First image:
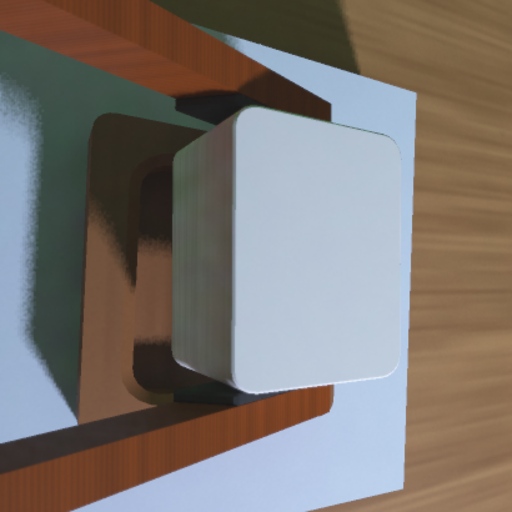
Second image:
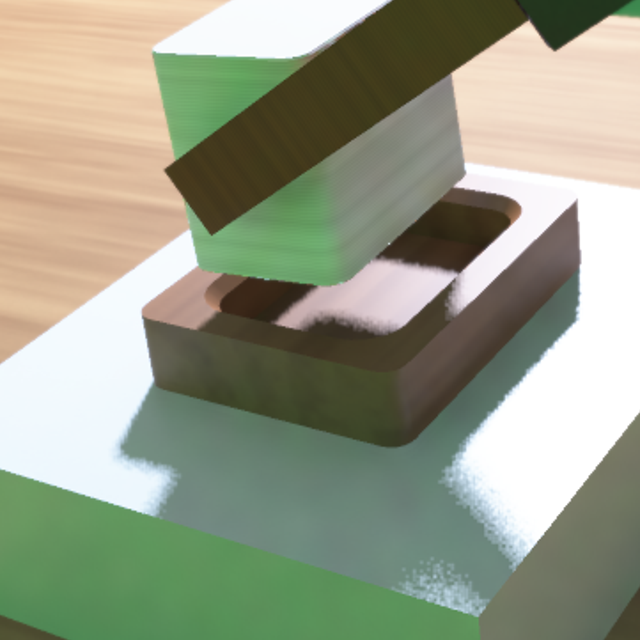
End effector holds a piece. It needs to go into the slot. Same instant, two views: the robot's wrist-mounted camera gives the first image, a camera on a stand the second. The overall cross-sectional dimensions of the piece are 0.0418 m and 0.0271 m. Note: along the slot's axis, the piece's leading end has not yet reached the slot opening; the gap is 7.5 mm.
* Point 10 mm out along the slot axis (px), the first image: [241, 281]
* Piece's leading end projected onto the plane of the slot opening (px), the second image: [341, 260]

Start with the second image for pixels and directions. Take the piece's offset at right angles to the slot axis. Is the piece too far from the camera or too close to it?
Too close to the camera, by 2 mm.

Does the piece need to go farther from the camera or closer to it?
Farther from the camera, by 2 mm.
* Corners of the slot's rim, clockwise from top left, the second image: [202, 300], [361, 177], [521, 203], [375, 338]
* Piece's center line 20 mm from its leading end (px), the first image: [289, 256]
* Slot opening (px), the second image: [367, 250]

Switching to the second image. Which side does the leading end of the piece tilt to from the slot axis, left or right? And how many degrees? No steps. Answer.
2.8 deg right

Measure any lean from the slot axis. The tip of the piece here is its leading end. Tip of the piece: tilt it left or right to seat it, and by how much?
Left by 2.8°
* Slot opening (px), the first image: [228, 281]

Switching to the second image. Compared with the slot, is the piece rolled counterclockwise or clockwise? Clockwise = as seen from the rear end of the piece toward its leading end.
Counterclockwise

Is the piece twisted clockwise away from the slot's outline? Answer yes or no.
No
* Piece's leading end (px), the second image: [336, 218]
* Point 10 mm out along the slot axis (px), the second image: [361, 193]
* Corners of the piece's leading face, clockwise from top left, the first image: [172, 144], [316, 167], [315, 356], [171, 369]
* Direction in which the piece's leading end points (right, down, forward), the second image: [0.15, 0.92, 0.37]

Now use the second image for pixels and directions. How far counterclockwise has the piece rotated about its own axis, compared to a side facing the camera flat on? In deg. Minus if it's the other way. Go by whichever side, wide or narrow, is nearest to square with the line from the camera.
-35.5
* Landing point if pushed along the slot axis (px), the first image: [240, 260]

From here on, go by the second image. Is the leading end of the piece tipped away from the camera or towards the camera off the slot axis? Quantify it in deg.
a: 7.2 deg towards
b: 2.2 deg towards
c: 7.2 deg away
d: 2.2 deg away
b

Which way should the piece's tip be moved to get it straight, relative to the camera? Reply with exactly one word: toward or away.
away
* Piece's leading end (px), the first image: [250, 259]
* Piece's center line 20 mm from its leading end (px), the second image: [315, 99]

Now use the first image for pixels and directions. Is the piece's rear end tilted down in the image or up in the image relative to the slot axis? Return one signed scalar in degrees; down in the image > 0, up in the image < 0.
+0.3

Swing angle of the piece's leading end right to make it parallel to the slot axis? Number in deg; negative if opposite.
+3.5

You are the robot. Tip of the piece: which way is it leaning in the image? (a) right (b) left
b
